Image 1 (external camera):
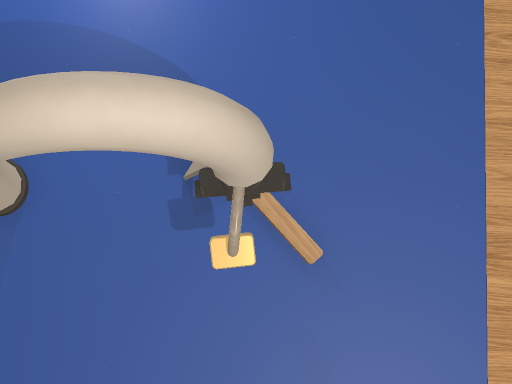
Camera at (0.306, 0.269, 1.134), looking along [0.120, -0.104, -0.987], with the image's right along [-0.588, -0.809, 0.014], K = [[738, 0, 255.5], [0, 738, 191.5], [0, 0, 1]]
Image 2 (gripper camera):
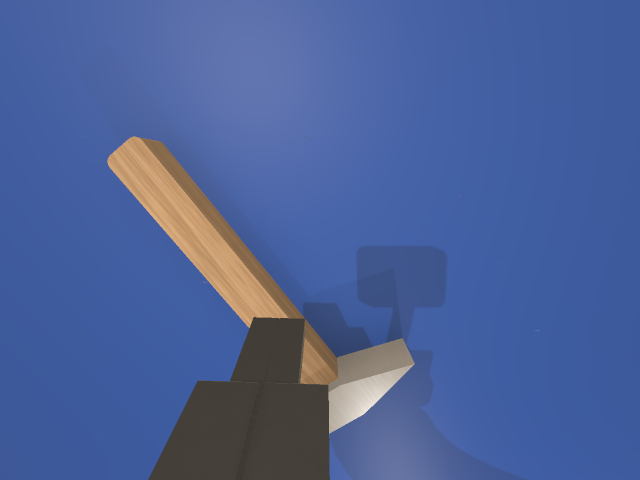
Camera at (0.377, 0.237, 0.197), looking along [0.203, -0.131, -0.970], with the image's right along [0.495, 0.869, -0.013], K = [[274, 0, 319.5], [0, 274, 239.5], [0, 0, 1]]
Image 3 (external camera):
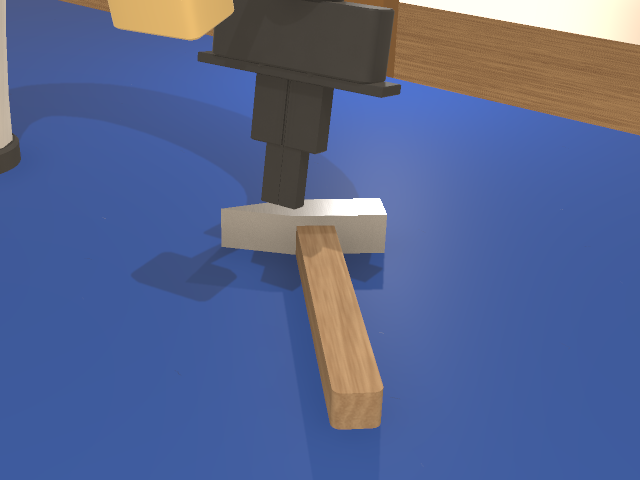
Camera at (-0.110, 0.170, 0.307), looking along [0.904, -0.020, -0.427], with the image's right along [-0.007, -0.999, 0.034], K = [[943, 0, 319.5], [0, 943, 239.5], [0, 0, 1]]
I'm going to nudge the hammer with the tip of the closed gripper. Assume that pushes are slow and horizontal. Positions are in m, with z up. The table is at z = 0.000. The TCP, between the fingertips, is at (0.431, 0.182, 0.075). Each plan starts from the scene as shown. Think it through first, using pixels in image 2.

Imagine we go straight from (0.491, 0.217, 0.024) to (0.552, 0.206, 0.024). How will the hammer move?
Center of mass: (321, 384)
Path: (378, 330) to (402, 399)
Looking along the push, its line passes 0.056 m left of the center of mass.
Pushing on the left turns it clockwise.
Answer: It slides, and turns clockwise by about 30° (seen from above).

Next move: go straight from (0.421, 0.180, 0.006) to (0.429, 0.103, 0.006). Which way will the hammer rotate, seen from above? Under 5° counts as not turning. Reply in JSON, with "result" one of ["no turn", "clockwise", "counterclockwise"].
Center of mass: (321, 384)
Path: (284, 264) to (206, 319)
Looking along the push, its line passes 0.094 m right of the center of mass.
Pushing on the right turns it counterclockwise.
Answer: {"result": "counterclockwise"}

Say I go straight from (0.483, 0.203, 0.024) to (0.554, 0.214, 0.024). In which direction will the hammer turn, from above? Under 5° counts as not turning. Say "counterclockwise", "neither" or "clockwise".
Center of mass: (321, 384)
Path: (356, 331) to (412, 397)
Looking along the push, its line passes 0.052 m left of the center of mass.
Pushing on the left turns it clockwise.
Answer: clockwise
